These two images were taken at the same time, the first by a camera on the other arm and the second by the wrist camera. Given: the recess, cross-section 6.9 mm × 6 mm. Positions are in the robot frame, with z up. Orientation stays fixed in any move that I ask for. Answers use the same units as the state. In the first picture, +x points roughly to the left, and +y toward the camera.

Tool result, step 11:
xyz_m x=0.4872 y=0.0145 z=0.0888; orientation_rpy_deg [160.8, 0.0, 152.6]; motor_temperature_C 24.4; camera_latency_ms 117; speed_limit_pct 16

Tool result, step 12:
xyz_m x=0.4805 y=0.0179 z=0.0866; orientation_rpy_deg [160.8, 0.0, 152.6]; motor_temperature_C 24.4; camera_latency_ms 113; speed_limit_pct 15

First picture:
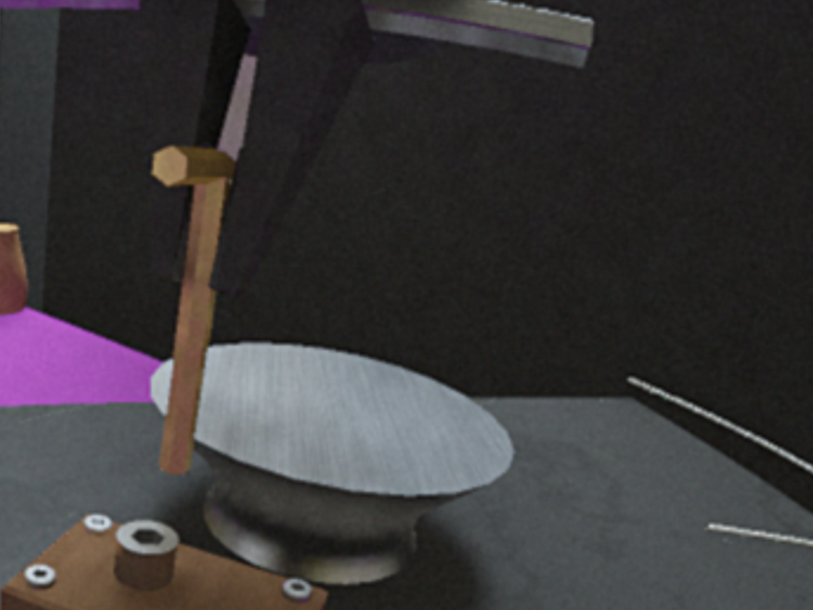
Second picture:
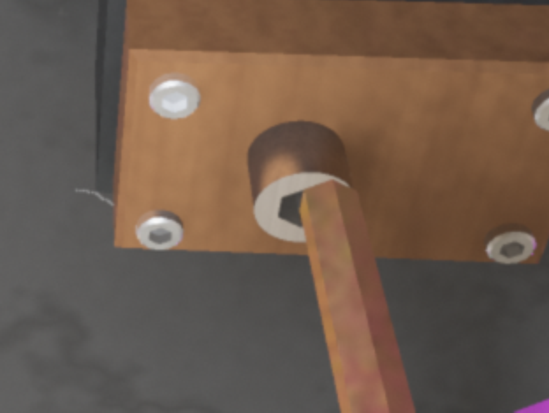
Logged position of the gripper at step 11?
x=0.4872 y=0.0145 z=0.0888
